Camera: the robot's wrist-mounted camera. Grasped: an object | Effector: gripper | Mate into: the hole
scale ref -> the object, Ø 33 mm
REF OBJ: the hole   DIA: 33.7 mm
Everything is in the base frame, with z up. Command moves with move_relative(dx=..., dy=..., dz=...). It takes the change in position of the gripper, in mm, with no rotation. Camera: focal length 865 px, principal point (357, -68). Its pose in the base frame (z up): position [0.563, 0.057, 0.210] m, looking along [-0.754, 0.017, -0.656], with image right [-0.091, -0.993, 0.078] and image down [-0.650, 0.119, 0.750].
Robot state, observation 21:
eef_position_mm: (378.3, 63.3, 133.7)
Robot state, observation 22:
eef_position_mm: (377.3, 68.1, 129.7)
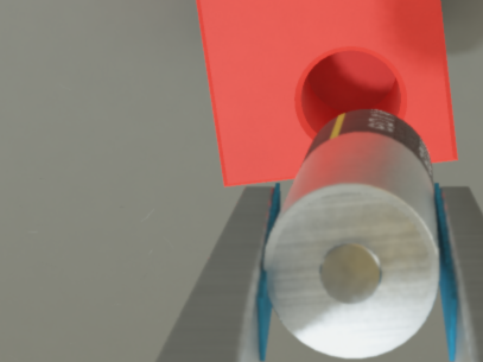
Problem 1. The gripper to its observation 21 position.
move_relative(dx=1.0, dy=-4.8, dz=4.0)
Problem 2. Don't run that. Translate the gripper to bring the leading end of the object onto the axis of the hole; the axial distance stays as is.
move_relative(dx=-3.0, dy=5.4, dz=2.5)
